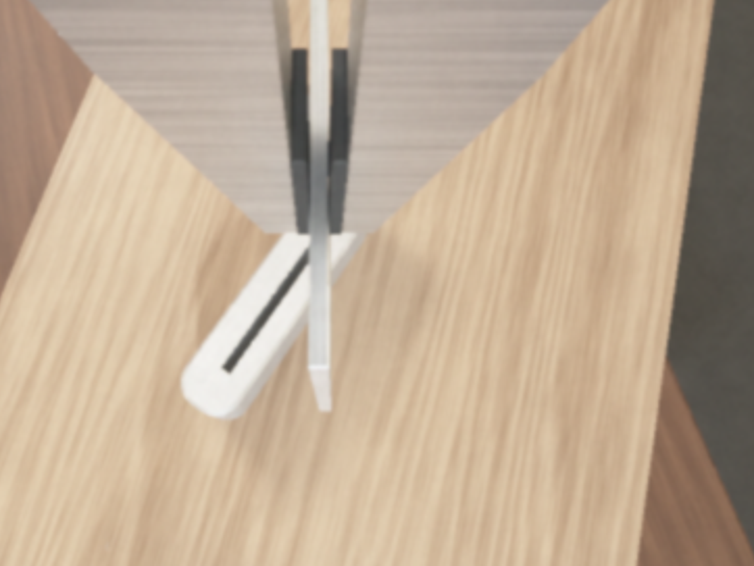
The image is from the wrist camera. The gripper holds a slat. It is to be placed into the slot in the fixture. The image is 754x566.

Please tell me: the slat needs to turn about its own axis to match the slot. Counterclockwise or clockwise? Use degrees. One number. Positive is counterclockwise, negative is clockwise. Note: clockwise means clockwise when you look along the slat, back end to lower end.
-35
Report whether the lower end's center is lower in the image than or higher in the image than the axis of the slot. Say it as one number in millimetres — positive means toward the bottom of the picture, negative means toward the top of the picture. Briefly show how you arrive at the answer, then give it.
Lower end at [325, 285], slot at [277, 297]
Gap along the axis ≈ 88.6 mm
Pushed straight in, it lands at [323, 332]
Its miss has a component of 34.7 px toward the bottom of the picture
Scale that way ≈ 2.62 px/mm
Offset = 34.7 / 2.62 = 13.2 mm
Answer: 13.2
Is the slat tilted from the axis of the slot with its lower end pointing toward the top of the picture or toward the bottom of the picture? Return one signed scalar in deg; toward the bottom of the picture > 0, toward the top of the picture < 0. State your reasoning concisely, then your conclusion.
Lower end at [325, 285]
50 mm back along its center line: [322, 235]
If it were straight, that would be at [327, 239]
The difference has a component of 4.1 px toward the top of the picture
At about 4.53 px/mm, that's 4.1 / 4.53 = 0.9 mm
Its back end leans asin(0.9 / 50) = 1° that way, so its lower end points toward the bottom of the picture
Answer: 1
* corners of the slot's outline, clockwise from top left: [322, 225], [331, 231], [229, 374], [220, 367]
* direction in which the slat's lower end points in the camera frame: [0.02, 0.35, 0.94]
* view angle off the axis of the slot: 11 deg
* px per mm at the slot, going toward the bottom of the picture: 2.6
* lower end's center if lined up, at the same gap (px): [261, 239]
